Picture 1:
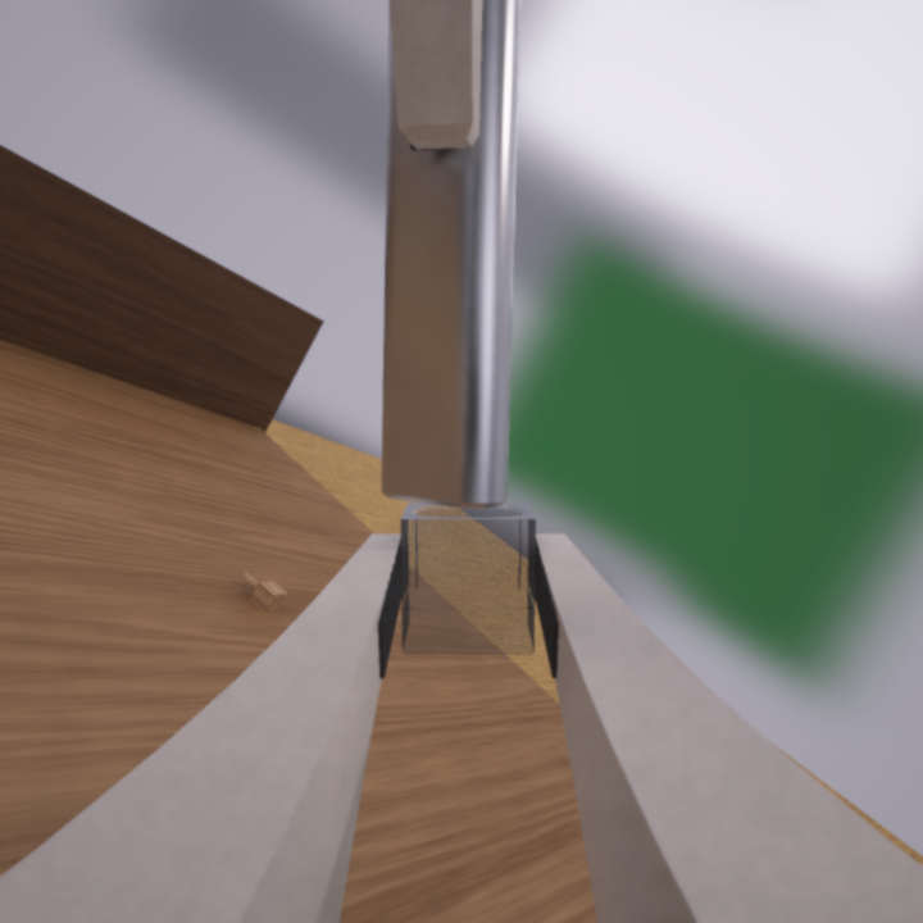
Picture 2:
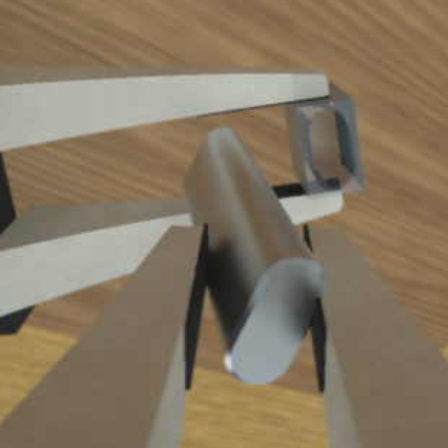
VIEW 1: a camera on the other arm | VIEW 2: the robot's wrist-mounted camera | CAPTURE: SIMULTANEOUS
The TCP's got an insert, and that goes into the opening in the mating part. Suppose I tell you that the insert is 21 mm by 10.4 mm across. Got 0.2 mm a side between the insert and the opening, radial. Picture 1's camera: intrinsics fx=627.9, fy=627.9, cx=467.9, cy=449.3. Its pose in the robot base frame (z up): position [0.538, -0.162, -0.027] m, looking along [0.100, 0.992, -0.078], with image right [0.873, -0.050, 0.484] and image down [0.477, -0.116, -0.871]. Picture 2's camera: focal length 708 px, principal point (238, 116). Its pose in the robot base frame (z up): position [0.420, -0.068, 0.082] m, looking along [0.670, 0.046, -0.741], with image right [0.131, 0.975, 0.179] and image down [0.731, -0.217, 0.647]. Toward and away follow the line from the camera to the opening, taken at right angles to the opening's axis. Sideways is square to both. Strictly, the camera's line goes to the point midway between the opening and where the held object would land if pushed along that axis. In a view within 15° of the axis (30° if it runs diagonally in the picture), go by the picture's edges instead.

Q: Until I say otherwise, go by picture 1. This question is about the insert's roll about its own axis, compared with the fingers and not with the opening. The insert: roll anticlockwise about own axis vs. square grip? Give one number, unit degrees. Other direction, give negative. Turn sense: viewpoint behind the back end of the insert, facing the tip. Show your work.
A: Across its tip, its midline runs from (394, 494) to (495, 506)
Square in the fingers, that would run from (380, 497) to (505, 503)
So it's rolled about 27° clockwise
Final answer: -27
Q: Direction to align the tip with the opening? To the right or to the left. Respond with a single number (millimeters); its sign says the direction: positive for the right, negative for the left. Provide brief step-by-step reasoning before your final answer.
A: Tip at (442, 500), opening at (468, 510)
Gap along the axis ≈ 8.6 mm
Pushed straight in, it lands at (442, 555)
Its miss has a component of 25.5 px to the left
Scale that way ≈ 5.67 px/mm
Offset = 25.5 / 5.67 = 4.5 mm
Final answer: 4.5
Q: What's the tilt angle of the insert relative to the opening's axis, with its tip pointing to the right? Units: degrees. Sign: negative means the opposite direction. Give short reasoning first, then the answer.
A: Tip at (442, 500)
30 mm back along its center line: (446, 297)
If it were straight, that would be at (441, 295)
The difference has a component of 5.0 px to the right
At about 6.89 px/mm, that's 5.0 / 6.89 = 0.7 mm
Its back end leans asin(0.7 / 30) = 1° that way, so its tip points to the left
Final answer: -1
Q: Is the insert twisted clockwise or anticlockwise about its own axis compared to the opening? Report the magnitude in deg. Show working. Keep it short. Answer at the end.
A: Across its tip, its midline runs from (394, 494) to (495, 506)
Matched to the opening, that would run from (378, 498) to (506, 501)
So it's rolled about 35° clockwise
Final answer: clockwise, 35°
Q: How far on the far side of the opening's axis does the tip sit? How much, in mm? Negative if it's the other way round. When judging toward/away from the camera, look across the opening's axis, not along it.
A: -31.9
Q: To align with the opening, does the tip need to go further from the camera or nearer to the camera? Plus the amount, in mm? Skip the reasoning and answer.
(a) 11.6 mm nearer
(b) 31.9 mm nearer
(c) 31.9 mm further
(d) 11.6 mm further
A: c
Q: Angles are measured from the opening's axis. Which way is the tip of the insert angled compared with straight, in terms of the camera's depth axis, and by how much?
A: Toward the camera, 3°
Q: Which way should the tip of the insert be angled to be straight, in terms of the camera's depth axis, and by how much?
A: Away from the camera, 3°
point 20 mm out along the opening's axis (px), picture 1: (468, 411)
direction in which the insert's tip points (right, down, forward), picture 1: [-0.02, 1.00, 0.06]
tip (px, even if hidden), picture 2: (212, 165)
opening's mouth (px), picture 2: (331, 149)
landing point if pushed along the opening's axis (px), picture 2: (210, 156)
